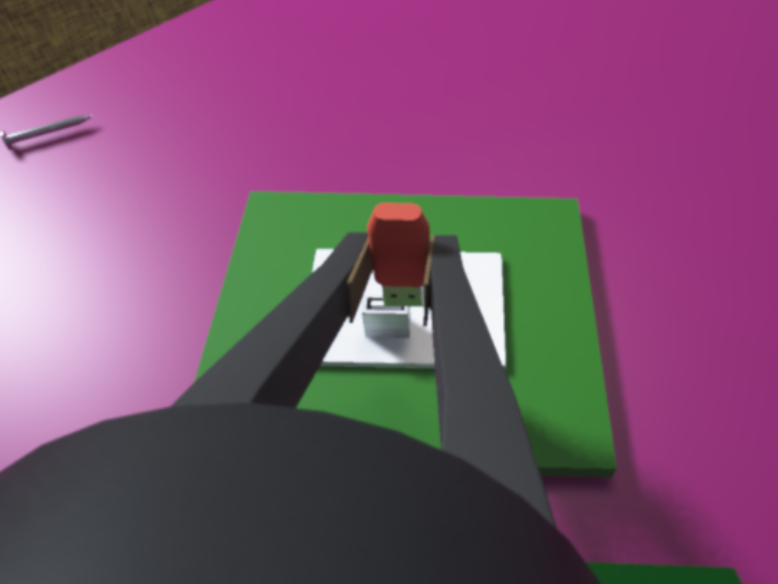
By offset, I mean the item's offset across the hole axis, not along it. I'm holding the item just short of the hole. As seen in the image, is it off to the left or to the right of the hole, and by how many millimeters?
To the right, 5.7 mm

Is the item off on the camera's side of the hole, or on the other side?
the camera's side

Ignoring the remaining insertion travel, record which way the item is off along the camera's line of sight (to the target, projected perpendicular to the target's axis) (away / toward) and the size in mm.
Toward, 7.9 mm

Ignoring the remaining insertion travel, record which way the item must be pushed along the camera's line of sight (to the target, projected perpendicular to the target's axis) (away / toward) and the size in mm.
Away, 7.9 mm
